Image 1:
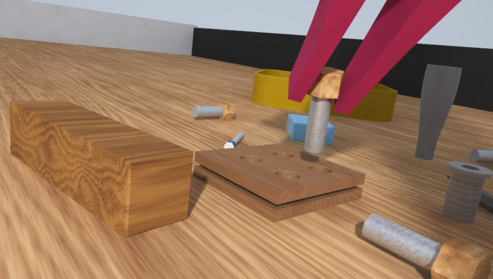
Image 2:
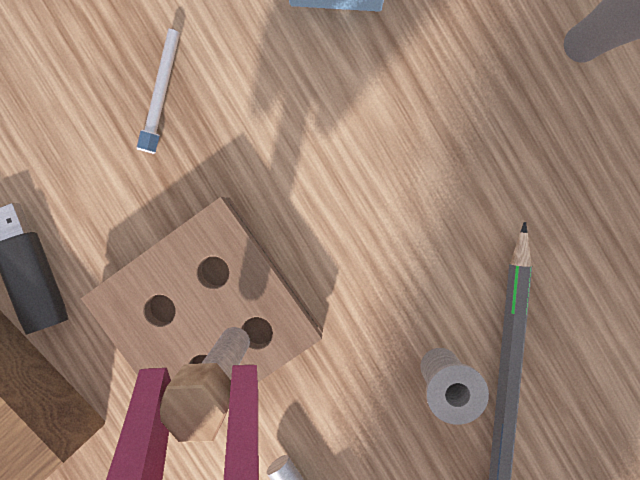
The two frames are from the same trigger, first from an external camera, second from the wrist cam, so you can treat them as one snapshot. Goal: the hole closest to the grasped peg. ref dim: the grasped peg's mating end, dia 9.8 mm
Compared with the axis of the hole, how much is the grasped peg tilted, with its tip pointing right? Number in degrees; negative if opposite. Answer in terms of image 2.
3

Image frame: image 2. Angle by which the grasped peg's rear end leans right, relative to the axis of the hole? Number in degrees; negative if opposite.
-3

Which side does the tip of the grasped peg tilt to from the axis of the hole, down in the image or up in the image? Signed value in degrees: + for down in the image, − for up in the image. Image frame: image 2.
-10

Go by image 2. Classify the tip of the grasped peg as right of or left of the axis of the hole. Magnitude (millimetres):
Left, 5.2 mm

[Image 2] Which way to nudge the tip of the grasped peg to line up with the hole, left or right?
Right

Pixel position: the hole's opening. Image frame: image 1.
[320, 169]

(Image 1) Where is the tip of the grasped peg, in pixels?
[313, 148]

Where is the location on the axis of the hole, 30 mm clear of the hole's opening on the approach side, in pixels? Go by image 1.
[330, 110]

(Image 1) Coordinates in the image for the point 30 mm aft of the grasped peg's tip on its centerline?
[322, 90]

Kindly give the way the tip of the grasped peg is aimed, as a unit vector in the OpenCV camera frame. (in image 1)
[-0.08, 0.92, 0.39]

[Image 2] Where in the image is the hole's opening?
[256, 333]

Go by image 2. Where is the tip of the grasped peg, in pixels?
[235, 340]

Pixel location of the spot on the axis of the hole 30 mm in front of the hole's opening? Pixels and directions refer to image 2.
[237, 363]

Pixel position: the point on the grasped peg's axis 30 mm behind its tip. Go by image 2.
[203, 392]

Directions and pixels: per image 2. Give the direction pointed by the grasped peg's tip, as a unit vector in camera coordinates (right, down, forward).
[0.10, -0.24, 0.97]

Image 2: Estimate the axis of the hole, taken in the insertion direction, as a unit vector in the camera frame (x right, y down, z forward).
[0.04, -0.08, 1.00]

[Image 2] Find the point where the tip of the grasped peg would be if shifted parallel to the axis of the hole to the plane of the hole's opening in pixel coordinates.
[241, 332]

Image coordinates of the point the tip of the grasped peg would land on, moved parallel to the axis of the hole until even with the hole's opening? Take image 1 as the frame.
[310, 167]

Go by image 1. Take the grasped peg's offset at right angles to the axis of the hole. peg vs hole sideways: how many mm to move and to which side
5.1 mm, right

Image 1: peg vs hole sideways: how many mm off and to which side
5.1 mm, left

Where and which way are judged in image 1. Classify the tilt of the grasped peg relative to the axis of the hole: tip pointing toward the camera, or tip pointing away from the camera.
Away
